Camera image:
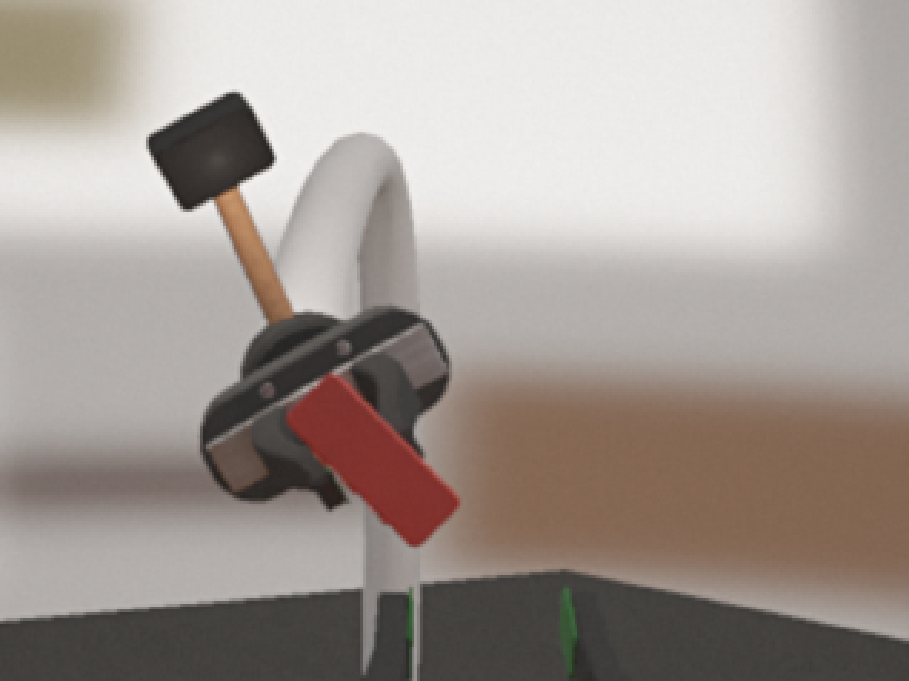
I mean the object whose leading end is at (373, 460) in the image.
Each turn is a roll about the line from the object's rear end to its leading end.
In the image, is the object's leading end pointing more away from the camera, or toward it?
Toward
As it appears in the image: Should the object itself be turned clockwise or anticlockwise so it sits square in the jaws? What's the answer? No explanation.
Clockwise
